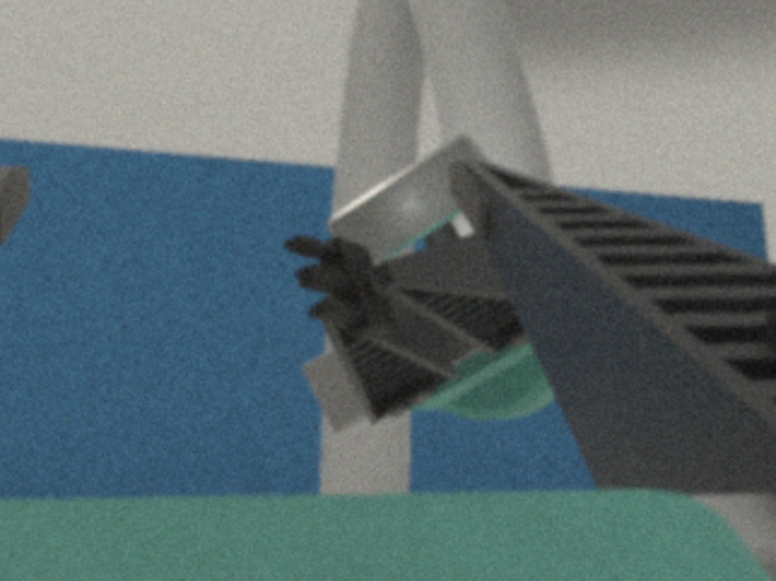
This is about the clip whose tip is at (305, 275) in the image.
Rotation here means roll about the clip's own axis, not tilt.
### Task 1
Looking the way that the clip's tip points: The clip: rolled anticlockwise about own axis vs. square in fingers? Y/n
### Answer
yes
